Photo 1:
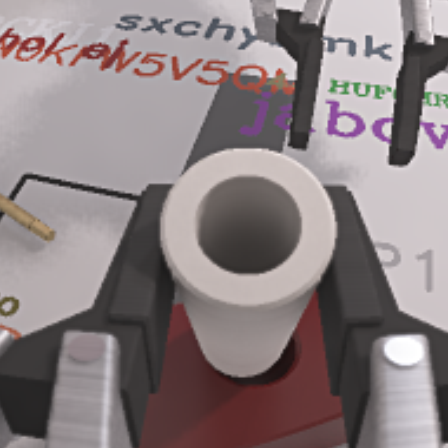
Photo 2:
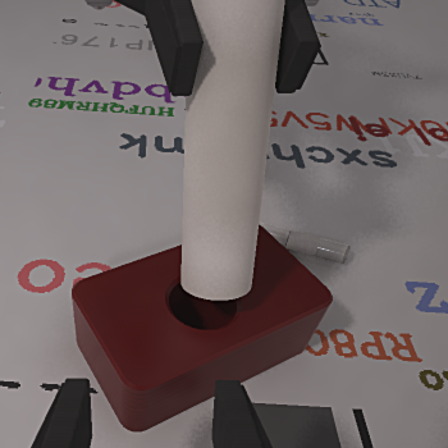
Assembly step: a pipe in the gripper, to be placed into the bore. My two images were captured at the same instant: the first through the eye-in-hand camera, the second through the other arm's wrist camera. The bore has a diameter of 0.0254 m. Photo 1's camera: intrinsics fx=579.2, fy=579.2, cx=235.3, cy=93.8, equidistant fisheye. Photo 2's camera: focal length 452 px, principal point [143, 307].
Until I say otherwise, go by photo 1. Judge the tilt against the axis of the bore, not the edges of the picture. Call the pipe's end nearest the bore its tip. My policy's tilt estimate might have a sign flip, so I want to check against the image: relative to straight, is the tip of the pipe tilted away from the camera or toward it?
The tip is tilted away from the camera.
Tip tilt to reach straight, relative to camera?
19.7° toward the camera.
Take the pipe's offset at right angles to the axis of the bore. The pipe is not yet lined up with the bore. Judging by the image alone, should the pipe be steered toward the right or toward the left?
Toward the right
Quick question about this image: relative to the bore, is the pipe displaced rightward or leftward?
It's displaced leftward.
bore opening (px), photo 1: [254, 346]
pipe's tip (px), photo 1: [242, 334]
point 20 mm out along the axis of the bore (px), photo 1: [255, 312]
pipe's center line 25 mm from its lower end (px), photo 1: [243, 318]
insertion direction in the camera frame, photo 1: [0.01, 0.80, 0.60]
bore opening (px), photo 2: [203, 299]
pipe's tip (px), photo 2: [215, 283]
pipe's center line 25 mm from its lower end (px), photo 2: [220, 215]
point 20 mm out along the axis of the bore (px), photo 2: [212, 260]
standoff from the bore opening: 8 mm
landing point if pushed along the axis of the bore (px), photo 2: [212, 297]
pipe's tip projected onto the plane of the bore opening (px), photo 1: [242, 347]
